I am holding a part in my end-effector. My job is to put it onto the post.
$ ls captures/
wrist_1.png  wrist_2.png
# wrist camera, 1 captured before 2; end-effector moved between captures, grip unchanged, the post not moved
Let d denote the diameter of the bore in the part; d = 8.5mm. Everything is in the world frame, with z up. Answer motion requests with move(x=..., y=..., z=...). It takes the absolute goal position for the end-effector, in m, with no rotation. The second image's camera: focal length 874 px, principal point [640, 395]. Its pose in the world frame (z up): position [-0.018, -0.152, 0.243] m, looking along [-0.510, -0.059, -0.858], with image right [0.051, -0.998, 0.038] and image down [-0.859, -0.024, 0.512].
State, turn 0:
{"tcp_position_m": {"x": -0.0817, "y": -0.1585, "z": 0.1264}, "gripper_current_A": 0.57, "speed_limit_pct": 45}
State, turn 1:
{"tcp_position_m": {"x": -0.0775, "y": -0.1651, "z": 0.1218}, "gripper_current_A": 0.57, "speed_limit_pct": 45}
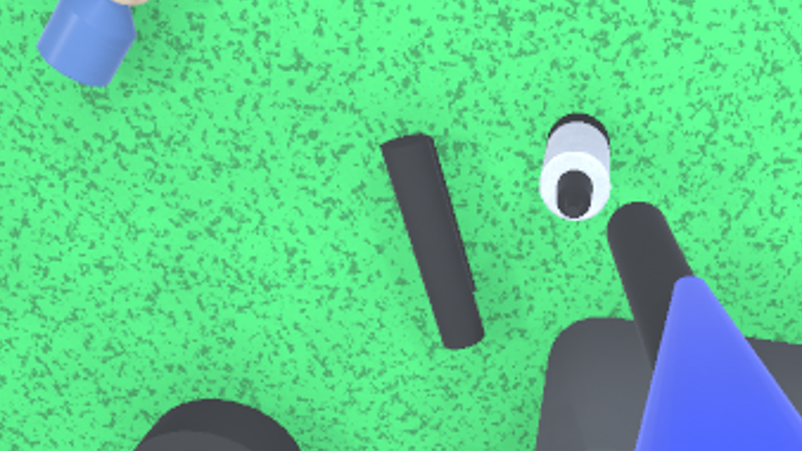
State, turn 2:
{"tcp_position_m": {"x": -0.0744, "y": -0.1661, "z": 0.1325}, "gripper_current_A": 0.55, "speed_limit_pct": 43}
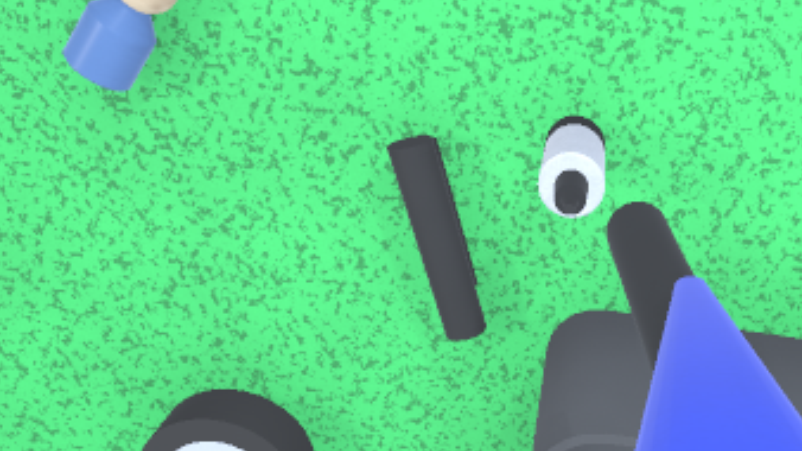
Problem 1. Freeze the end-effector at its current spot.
move(x=-0.0744, y=-0.1661, z=0.1325)
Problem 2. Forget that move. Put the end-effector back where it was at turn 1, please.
move(x=-0.0775, y=-0.1651, z=0.1218)
